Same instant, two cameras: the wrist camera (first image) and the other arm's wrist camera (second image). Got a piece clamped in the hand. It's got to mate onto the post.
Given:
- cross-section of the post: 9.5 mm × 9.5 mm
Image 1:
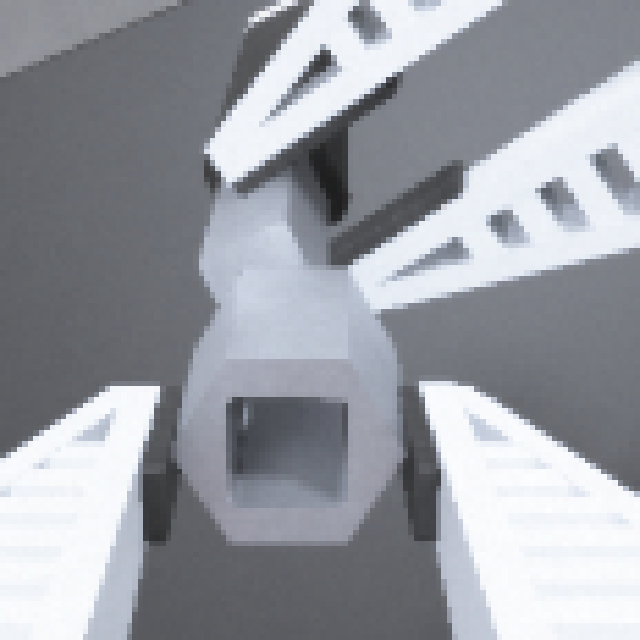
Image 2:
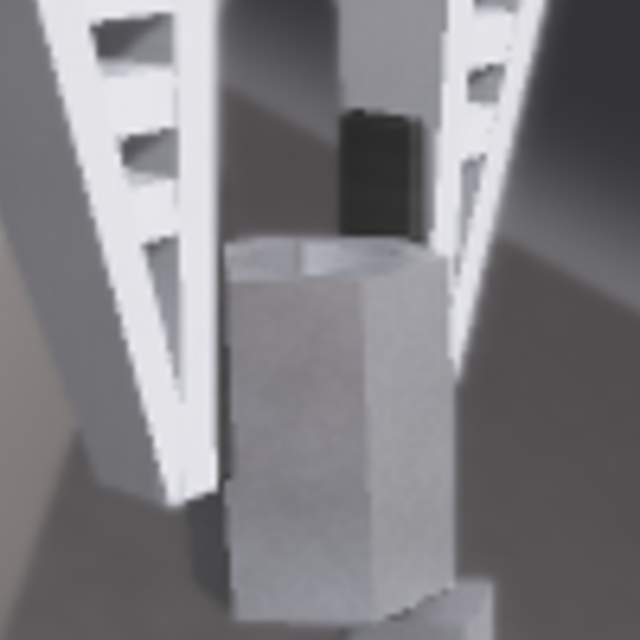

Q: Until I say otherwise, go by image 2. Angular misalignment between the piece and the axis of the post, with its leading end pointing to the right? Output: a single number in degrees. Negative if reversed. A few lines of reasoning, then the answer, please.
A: Leading end at (323, 584)
20 mm back along its center line: (308, 303)
If it were straight, that would be at (307, 303)
The difference has a component of 0.9 px to the right
At about 14.79 px/mm, that's 0.9 / 14.79 = 0.1 mm
Its tail end leans asin(0.1 / 20) = 0° that way
Answer: 0
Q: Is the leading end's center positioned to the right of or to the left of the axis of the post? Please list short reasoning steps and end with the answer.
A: Leading end at (323, 584), post at (418, 598)
Gap along the axis ≈ 0.9 mm
Pushed straight on, it lands at (323, 595)
Its miss has a component of 94.9 px to the left
Scale that way ≈ 13.67 px/mm
Offset = 94.9 / 13.67 = 6.9 mm
Answer: left
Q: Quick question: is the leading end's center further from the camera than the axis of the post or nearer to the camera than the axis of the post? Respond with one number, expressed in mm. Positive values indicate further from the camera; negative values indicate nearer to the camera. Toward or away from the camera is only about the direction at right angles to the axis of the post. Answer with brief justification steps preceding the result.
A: Image 2: leading end at (323, 584), post at (418, 598)
Image 1: leading end at (295, 349), post at (262, 284)
Let g be the gap along the axis, d the offset away from image 2's camera, and s the offset to the right in image 2
s ≈ -6.9 mm
In image 2 it looks 1.2 mm out along the axis: 0.94 g + 0.35 d + 0.01 s = 1.2
In image 1 it looks 4.1 mm across the axis (right is positive): -0.69 d - 0.72 s = 4.1
Solving: g = 0.9 mm, d = 1.3 mm
Answer: 1.3
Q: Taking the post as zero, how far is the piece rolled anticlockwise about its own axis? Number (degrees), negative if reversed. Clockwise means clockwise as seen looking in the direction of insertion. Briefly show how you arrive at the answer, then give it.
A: Across its leading end, its midline runs from (236, 564) to (416, 606)
Matched to the post, that would run from (212, 580) to (436, 589)
So it's rolled about 25° clockwise
Answer: -25
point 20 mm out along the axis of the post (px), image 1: (250, 364)
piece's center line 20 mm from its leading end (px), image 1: (288, 437)
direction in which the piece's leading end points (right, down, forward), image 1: [0.05, -0.42, 0.90]
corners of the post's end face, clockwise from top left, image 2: (368, 574), (492, 579), (473, 625), (340, 619)
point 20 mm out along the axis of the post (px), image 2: (411, 317)
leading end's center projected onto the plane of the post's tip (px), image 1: (295, 346)
